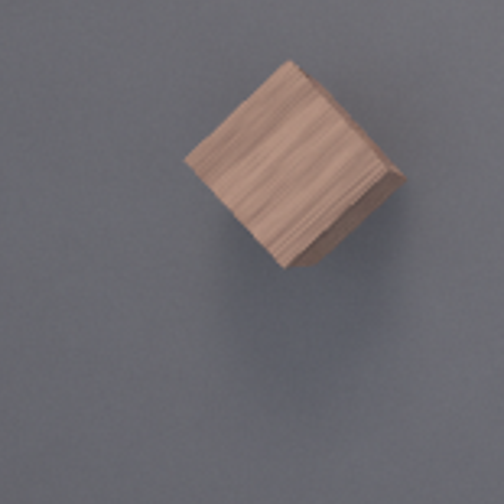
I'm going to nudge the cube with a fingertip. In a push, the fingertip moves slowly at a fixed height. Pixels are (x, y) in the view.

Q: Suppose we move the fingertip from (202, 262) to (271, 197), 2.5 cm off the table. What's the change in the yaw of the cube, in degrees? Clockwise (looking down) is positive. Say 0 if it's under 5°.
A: 0
